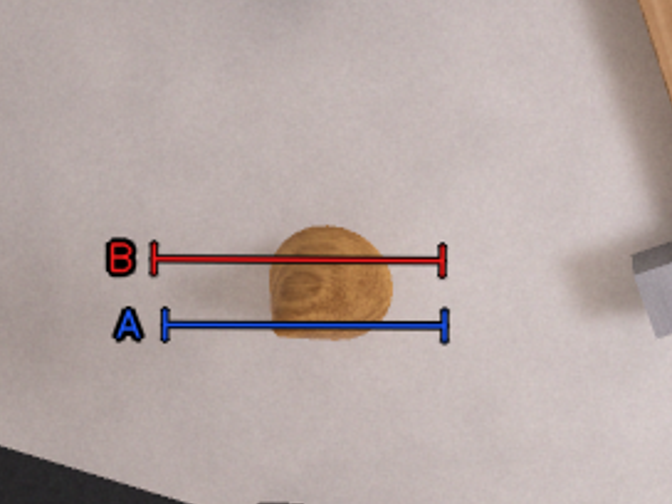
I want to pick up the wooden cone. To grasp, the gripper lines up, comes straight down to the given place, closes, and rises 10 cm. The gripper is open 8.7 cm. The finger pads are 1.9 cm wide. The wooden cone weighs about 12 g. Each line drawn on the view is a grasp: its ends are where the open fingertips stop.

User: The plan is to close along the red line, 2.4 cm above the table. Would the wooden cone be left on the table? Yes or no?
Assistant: Yes
